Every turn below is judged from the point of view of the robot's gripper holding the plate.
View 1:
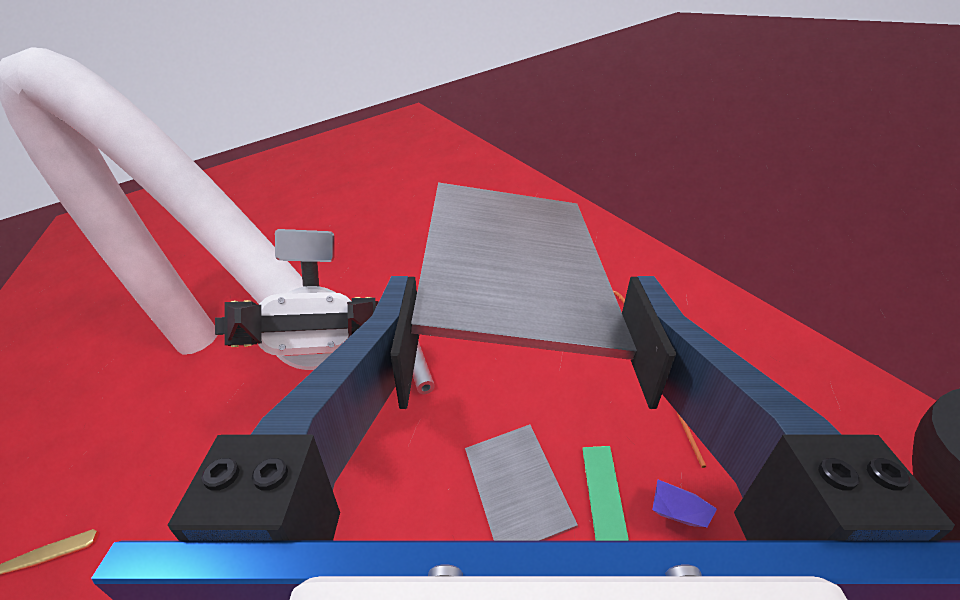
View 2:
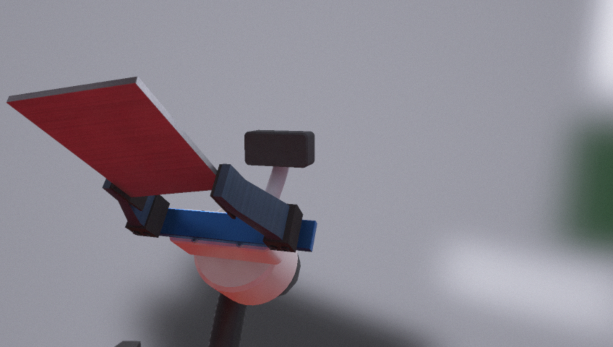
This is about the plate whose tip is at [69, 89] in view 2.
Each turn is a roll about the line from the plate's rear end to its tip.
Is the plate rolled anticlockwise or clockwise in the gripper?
clockwise
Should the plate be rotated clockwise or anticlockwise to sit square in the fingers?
anticlockwise
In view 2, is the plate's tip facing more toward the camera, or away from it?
toward
